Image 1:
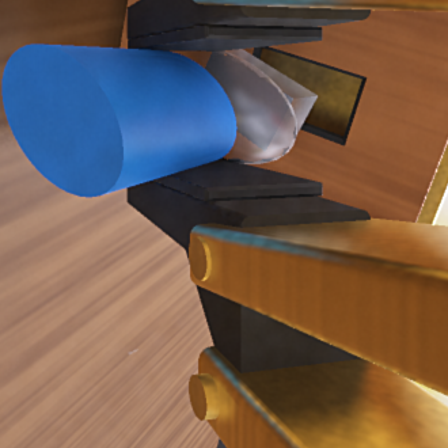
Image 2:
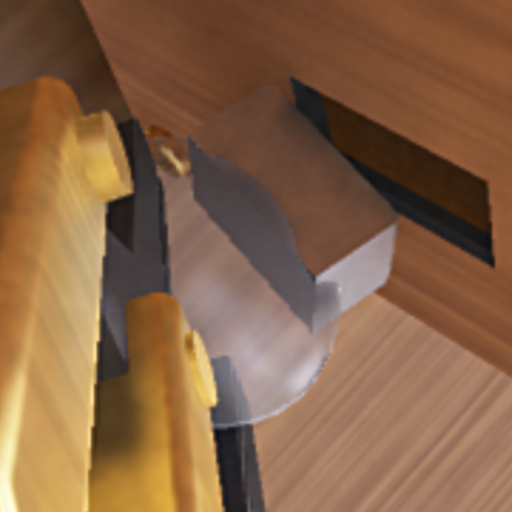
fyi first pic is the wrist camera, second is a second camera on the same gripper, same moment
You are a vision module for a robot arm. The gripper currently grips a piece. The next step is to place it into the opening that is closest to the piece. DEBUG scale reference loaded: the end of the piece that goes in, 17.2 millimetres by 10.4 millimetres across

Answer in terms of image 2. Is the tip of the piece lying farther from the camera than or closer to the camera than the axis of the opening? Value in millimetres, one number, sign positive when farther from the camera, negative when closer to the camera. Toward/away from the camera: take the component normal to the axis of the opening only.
3.5
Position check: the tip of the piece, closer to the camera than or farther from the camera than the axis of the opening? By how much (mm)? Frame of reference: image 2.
farther, 3.5 mm
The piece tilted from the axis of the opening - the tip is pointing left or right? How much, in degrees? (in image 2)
right, 13°
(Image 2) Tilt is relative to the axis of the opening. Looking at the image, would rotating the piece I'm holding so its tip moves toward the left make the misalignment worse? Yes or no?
No
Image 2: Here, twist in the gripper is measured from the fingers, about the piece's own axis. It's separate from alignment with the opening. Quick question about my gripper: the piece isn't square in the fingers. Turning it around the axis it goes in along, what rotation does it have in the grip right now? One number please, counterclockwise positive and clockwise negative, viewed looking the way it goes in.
-30°
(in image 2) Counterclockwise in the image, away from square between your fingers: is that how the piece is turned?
No
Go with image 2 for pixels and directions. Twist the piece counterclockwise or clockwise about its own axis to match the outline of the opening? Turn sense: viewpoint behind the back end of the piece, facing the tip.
counterclockwise
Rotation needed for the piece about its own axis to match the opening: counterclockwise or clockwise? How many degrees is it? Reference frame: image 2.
counterclockwise, 10°
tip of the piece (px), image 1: [266, 95]
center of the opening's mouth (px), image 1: [298, 93]
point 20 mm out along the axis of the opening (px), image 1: [253, 123]
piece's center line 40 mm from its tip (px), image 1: [111, 111]
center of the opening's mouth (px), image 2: [392, 172]
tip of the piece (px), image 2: [332, 179]
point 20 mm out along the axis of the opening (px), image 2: [237, 346]
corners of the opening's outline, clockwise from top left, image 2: [297, 85], [479, 182], [486, 259], [318, 163]
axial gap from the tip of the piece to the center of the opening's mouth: 2.6 mm
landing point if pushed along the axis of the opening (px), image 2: [351, 158]
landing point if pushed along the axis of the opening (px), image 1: [272, 92]
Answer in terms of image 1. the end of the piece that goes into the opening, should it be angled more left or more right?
left
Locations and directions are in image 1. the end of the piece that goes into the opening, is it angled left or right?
right
